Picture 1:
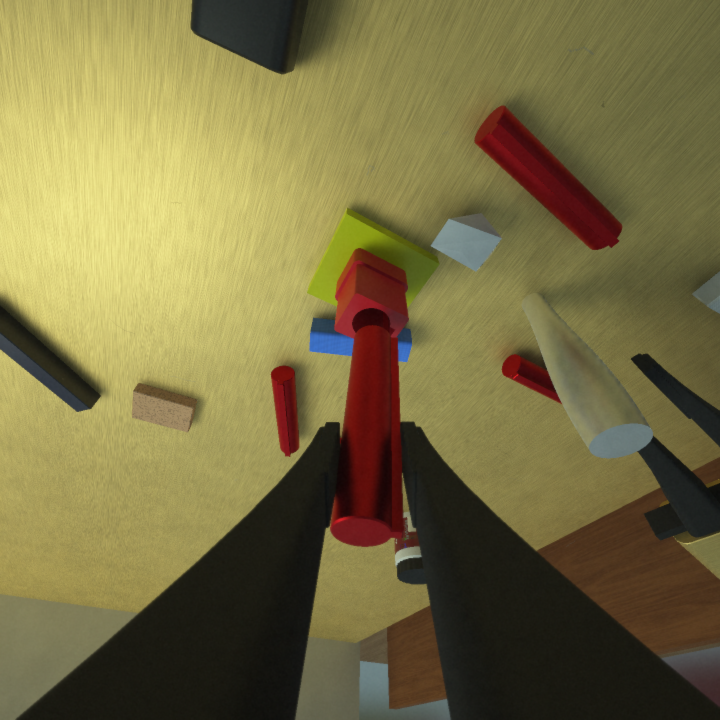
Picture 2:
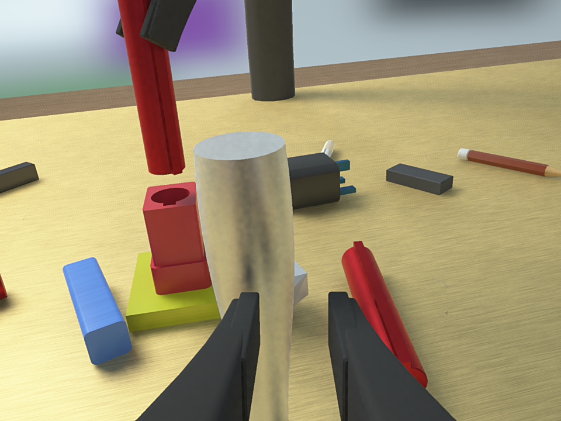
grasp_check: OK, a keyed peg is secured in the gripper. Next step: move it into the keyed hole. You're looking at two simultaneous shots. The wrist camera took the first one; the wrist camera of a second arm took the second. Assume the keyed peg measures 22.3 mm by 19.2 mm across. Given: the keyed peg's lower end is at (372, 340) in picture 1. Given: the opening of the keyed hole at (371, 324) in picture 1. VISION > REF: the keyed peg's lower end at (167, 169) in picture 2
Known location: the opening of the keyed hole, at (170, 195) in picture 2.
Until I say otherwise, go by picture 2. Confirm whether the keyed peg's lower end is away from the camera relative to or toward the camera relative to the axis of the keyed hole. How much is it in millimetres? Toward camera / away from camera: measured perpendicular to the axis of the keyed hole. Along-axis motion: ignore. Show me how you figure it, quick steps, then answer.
Picture 2: tip at (167, 169), keyed hole at (170, 195)
Picture 1: tip at (372, 340), keyed hole at (371, 324)
Let g be the gap along the axis, d the offset away from picture 2's camera, and s the offset to the right in picture 2
s ≈ 0.7 mm
In picture 2 it looks 13.5 mm out along the axis: 0.93 g + 0.37 d = 13.5
In picture 1 it looks 0.8 mm across the axis (right is positive): -0.92 d + 0.39 s = 0.8
Solving: g = 14.7 mm, d = -0.6 mm
So: Toward, 0.6 mm
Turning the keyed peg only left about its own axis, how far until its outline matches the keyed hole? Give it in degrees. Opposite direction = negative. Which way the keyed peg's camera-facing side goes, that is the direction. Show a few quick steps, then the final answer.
Across its tip, its midline runs from (151, 173) to (182, 165)
Matched to the keyed hole, that would run from (149, 171) to (184, 167)
So it's rolled about 29° right
So: 29
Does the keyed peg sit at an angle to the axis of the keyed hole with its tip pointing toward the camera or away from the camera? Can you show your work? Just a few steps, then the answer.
If it were straight, the keyed peg would be seen about 71° from end-on
It's seen about 74° from end-on
Its tail end leans 74 - 71 = 3° away from the camera, so its tip points toward the camera
So: Toward
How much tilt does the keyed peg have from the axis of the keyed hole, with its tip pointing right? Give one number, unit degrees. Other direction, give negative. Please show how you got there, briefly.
Tip at (167, 169)
50 mm back along its center line: (151, 70)
If it were straight, that would be at (150, 71)
The difference has a component of 1.1 px right
At about 2.13 px/mm, that's 1.1 / 2.13 = 0.5 mm
Its tail end leans asin(0.5 / 50) = 1° that way, so its tip points left
So: -1
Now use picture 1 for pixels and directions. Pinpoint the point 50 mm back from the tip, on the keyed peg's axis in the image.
(368, 413)
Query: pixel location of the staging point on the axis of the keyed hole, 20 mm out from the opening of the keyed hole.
(371, 347)
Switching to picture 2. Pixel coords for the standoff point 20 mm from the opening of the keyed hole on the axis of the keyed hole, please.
(164, 159)
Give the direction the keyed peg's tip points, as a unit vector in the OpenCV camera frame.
[0.07, 0.92, 0.38]
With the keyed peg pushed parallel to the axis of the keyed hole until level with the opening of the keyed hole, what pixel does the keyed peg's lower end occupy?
(171, 195)
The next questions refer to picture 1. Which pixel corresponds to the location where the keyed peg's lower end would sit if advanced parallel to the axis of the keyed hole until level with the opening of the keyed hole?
(372, 323)
